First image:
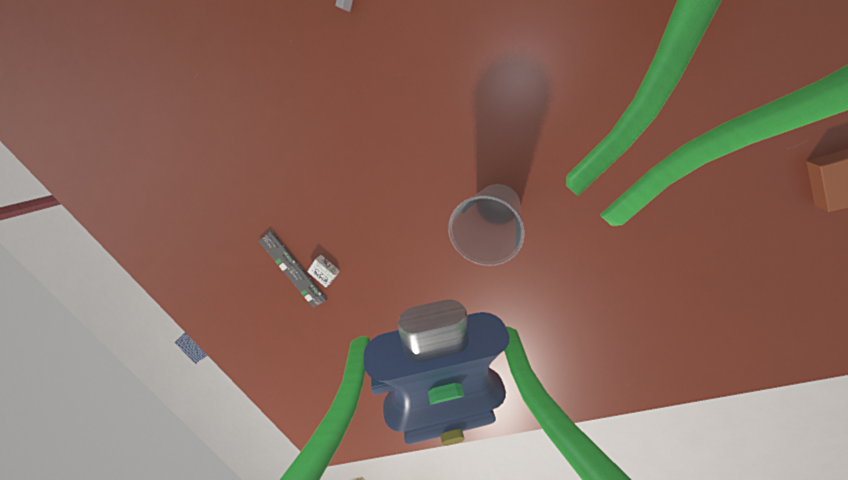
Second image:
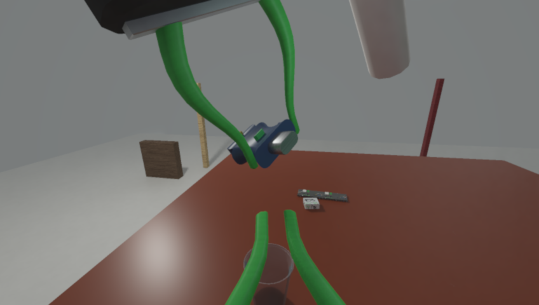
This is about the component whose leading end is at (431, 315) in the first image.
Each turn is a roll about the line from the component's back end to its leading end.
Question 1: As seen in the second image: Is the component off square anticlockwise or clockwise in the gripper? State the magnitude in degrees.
Anticlockwise, 8.2°

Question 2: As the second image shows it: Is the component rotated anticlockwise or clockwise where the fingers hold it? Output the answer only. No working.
Anticlockwise

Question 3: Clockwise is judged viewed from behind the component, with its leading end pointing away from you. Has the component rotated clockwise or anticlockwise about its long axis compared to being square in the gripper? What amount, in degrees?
Clockwise, 8.2°

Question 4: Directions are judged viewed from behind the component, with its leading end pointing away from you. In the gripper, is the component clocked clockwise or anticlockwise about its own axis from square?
Clockwise
